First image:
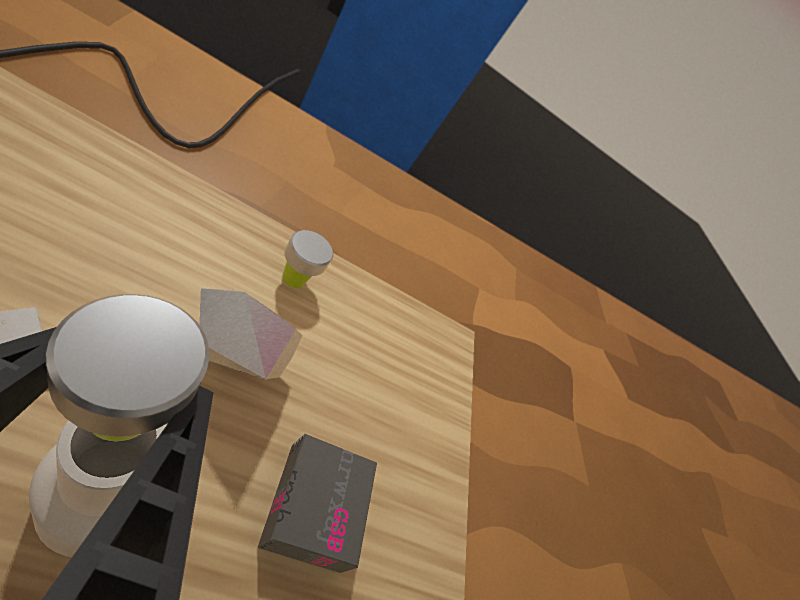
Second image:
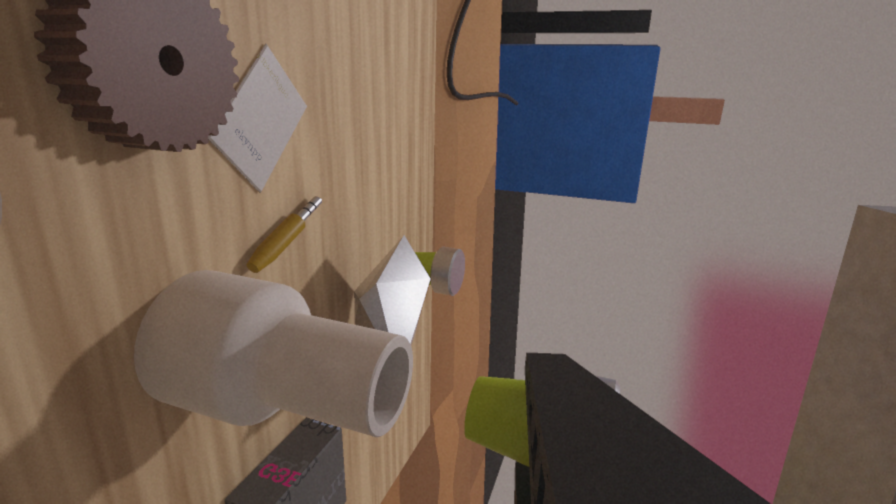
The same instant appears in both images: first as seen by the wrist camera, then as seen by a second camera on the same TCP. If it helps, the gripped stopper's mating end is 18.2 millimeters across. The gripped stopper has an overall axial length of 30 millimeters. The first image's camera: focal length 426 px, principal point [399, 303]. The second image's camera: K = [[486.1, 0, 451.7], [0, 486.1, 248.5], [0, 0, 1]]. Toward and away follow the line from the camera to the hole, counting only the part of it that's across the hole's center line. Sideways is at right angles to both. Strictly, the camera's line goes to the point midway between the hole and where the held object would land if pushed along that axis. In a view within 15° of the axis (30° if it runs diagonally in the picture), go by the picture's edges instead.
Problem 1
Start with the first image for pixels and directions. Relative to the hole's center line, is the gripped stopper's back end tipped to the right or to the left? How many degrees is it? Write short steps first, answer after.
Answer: Tip at [122, 410]
30 mm back along its center line: [135, 349]
If it were straight, that would be at [136, 349]
The difference has a component of 0.7 px to the left
At about 6.31 px/mm, that's 0.7 / 6.31 = 0.1 mm
Its back end leans asin(0.1 / 30) = 0° that way
Answer: 0°
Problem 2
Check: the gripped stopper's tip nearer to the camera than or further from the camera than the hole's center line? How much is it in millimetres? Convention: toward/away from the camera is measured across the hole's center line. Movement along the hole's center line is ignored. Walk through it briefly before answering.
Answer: The first image: tip at [122, 410], hole at [115, 440]
The second image: tip at [474, 407], hole at [392, 385]
Let g be the gap along the axis, d the offset away from the first image's camera, and s the offset to the right in the first image
s ≈ -0.1 mm
In the first image it looks 6.4 mm out along the axis: 0.32 g + 0.95 d = 6.4
In the second image it looks 19.4 mm out along the axis: 0.93 g + 0.2 d + 0.32 s = 19.4
Solving: g = 21.0 mm, d = -0.3 mm
Answer: nearer, 0.3 mm
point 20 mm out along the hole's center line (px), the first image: [122, 411]
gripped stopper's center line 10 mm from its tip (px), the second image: [516, 418]
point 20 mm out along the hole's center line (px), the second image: [470, 405]
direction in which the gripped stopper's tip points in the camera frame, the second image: [-0.94, -0.14, 0.32]
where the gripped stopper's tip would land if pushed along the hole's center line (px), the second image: [392, 386]
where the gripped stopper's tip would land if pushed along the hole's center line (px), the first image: [115, 441]
